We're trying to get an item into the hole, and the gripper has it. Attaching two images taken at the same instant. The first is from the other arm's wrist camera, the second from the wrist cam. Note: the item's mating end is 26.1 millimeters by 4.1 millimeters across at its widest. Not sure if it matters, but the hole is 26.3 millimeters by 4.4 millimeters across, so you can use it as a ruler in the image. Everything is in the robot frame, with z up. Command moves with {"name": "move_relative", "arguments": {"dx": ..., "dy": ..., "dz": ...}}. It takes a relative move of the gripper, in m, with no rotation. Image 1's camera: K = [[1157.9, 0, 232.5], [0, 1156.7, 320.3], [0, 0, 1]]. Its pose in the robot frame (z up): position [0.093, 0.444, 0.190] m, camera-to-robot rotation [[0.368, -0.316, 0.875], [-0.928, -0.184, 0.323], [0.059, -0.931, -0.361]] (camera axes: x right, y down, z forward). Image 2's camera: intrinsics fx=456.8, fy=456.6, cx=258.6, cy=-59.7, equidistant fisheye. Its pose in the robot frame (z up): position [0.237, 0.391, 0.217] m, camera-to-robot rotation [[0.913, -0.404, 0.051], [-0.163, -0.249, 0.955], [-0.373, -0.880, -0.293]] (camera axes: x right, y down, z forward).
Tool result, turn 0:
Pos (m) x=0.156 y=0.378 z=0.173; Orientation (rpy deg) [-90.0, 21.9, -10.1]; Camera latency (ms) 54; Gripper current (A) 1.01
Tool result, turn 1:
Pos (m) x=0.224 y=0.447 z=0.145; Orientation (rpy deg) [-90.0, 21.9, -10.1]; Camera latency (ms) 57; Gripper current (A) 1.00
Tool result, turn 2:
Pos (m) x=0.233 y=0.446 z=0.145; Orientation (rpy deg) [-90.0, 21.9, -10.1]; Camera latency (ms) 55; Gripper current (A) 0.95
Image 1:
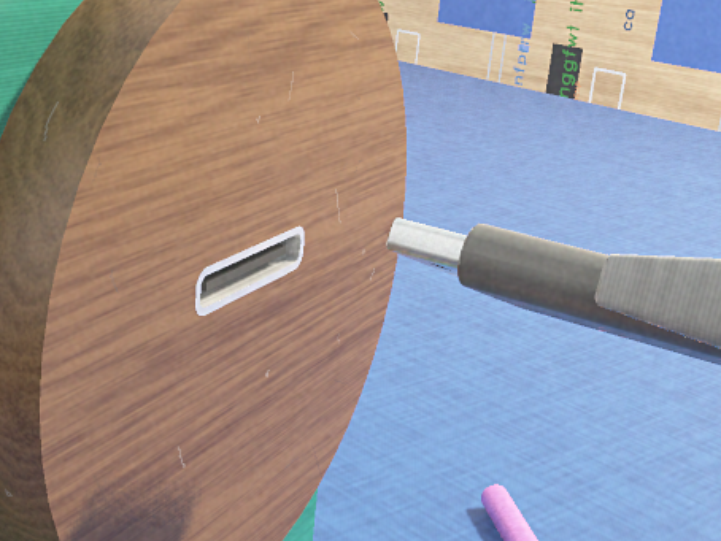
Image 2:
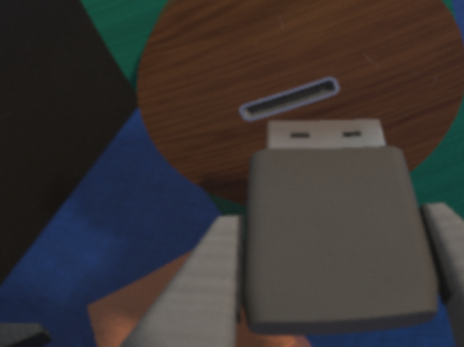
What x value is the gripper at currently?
0.233
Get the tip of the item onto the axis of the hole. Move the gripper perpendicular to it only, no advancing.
{"name": "move_relative", "arguments": {"dx": -0.009, "dy": 0.002, "dz": -0.005}}
